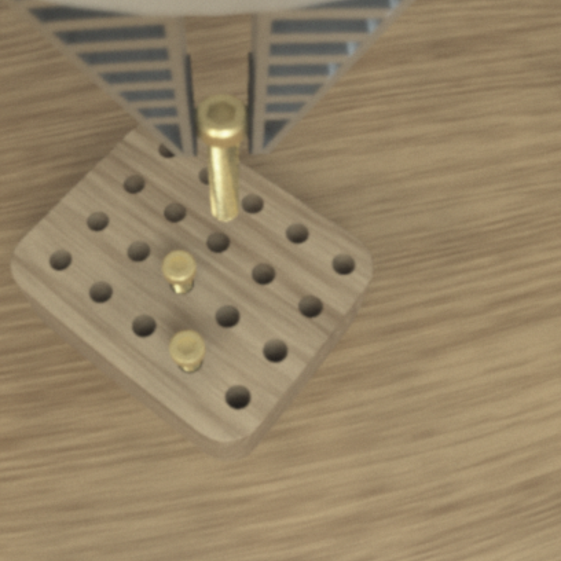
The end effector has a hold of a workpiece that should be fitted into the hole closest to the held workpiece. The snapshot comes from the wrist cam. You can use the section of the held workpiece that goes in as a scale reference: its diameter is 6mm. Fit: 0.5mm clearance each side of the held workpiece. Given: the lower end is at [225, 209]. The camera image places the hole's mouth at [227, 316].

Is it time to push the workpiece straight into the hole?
Yes. It's lined up and straight, so guide it straight in.

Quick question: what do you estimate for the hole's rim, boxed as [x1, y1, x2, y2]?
[215, 305, 240, 328]

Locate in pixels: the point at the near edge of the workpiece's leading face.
[225, 221]

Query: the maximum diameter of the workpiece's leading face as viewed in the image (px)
28

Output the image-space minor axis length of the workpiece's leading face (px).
24

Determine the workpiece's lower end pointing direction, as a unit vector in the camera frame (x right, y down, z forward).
[0.03, 0.48, 0.88]

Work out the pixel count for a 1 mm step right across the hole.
3.6

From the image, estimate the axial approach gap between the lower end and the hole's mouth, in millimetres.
59.3

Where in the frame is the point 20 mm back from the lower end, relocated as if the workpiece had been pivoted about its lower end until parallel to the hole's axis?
[223, 154]
